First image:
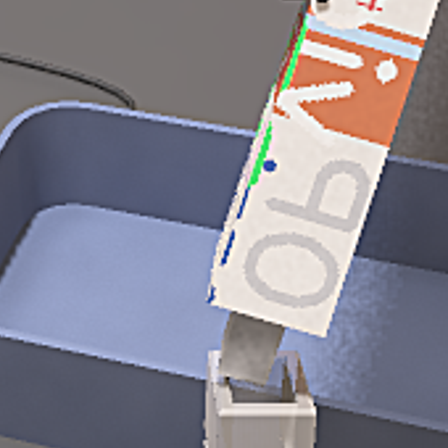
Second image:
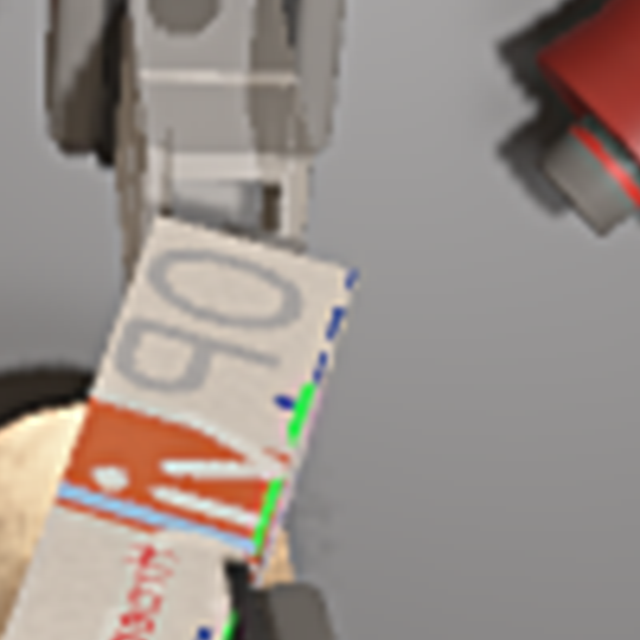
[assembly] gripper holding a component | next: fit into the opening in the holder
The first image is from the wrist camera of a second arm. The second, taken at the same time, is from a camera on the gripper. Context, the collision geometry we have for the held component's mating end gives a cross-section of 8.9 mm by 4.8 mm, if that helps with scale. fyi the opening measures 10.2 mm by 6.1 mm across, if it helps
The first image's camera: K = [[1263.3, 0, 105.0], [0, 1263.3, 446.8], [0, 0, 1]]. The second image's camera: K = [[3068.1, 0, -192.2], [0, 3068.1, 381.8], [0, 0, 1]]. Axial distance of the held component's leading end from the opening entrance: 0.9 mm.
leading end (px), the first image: x=242, y=363
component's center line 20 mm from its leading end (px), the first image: x=307, y=173

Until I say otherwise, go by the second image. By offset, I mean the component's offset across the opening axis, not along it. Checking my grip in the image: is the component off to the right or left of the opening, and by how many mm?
Right, 1.3 mm

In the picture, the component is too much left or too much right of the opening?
Too much right
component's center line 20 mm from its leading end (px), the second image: x=181, y=481
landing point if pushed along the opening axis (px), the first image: x=241, y=371
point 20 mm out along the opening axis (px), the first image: x=273, y=182
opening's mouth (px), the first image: x=260, y=378
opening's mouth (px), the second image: x=220, y=260
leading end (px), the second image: x=248, y=293
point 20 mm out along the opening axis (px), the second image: x=247, y=451
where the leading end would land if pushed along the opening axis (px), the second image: x=247, y=285

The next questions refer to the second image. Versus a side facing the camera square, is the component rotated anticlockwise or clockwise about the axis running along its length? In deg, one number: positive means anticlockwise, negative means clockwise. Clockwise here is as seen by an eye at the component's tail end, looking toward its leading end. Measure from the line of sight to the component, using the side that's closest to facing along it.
4
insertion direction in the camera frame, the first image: [0.00, 0.87, 0.50]
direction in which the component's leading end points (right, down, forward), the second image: [0.29, -0.51, 0.81]

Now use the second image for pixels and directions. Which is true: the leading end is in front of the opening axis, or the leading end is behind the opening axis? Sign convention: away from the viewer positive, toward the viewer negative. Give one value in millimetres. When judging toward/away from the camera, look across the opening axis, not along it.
1.9

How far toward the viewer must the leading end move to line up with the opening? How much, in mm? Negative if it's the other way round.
1.9
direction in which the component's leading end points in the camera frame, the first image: [-0.25, 0.84, 0.47]

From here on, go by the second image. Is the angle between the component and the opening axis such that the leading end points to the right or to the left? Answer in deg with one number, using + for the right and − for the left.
14

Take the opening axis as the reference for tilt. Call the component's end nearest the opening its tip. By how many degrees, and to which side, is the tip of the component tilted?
14° to the right
